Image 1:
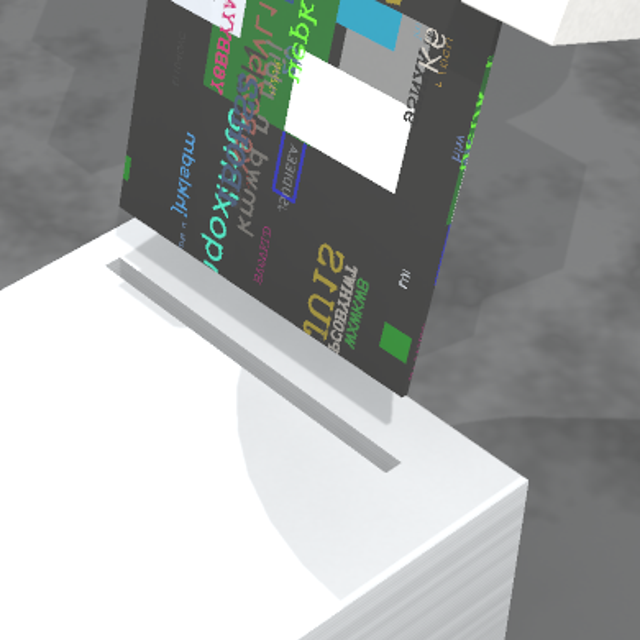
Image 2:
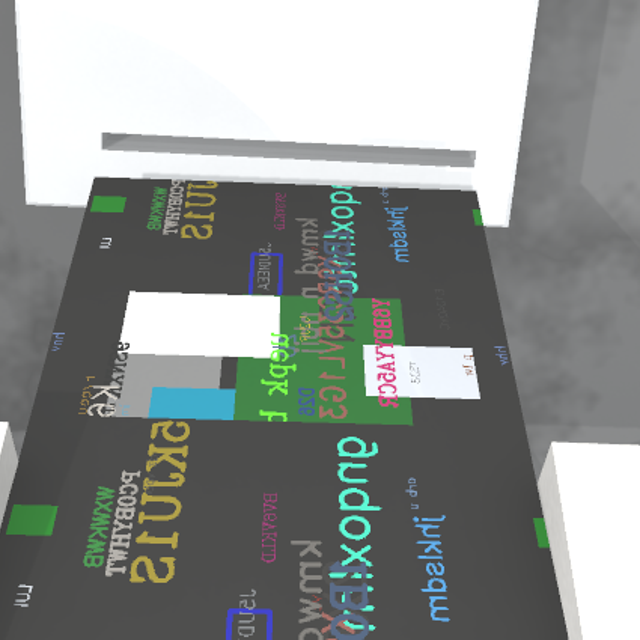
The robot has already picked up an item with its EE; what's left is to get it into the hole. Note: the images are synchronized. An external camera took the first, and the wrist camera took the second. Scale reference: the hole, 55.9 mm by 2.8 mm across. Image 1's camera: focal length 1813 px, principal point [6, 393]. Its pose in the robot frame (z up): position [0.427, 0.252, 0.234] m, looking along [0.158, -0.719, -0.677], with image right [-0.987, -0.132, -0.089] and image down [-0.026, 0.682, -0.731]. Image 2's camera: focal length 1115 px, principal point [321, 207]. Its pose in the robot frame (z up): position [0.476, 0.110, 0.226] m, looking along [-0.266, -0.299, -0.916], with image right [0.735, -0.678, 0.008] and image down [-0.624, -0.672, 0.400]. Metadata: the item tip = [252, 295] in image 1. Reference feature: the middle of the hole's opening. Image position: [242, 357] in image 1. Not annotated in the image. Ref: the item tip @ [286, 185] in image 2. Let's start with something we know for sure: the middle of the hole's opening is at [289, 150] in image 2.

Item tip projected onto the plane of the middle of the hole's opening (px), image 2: [287, 159]
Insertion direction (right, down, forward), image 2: [-0.01, -0.40, 0.92]
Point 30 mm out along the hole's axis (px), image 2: [285, 235]
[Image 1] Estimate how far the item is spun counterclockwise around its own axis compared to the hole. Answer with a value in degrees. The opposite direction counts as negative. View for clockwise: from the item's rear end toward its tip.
0
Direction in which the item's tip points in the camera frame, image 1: [-0.09, 0.82, 0.56]
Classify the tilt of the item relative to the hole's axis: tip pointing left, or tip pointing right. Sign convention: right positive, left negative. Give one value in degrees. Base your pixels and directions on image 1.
-9
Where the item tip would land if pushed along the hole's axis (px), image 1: [252, 352]
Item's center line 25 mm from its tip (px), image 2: [283, 303]
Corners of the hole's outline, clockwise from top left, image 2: [101, 132], [476, 150], [474, 167], [102, 149]
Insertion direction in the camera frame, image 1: [0.09, 0.73, 0.68]
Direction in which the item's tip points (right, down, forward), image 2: [-0.01, -0.60, 0.80]
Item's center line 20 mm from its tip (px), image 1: [278, 158]
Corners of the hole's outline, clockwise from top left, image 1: [104, 265], [119, 257], [401, 462], [385, 473]
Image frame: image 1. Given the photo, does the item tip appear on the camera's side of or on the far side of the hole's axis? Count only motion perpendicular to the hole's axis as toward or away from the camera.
Far side
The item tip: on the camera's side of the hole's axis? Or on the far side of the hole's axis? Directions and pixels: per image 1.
Far side
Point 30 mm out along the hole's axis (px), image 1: [242, 176]
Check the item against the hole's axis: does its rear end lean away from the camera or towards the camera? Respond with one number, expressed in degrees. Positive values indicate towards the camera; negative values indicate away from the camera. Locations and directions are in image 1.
-9
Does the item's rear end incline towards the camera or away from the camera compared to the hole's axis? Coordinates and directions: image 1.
Away
